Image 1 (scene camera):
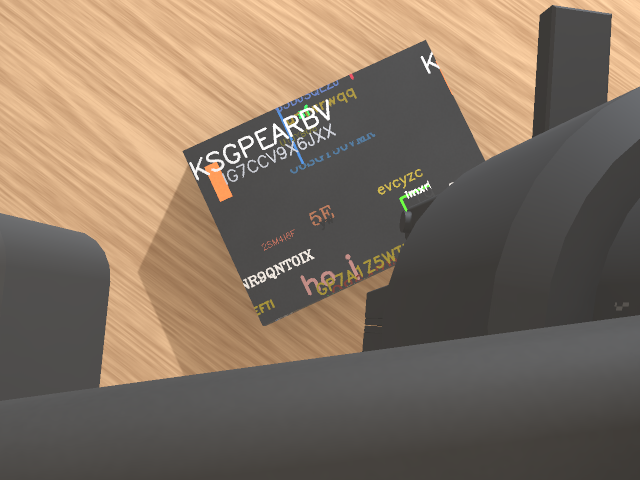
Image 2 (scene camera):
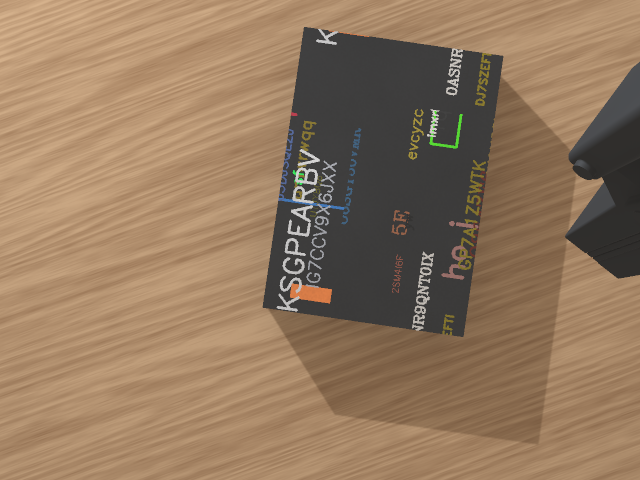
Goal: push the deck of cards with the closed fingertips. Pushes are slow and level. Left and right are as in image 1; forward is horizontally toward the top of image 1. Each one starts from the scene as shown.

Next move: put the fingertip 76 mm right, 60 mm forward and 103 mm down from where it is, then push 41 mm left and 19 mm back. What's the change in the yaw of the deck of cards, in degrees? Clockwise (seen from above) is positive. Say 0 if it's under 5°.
13

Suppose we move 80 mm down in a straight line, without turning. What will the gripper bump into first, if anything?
Nothing

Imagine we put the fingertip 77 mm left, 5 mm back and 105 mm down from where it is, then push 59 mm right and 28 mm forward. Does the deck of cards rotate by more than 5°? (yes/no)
yes

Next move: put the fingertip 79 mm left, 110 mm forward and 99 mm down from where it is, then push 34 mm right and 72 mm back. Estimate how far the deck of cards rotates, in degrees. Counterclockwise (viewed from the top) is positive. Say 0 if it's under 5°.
36

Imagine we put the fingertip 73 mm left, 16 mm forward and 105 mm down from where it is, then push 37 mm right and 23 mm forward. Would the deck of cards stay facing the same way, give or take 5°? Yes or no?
Yes

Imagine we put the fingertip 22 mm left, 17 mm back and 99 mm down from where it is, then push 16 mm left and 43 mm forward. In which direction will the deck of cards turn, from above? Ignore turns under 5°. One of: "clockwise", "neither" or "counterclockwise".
clockwise

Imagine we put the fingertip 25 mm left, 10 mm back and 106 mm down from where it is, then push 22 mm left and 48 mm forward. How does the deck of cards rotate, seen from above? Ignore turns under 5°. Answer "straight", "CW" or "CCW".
CW
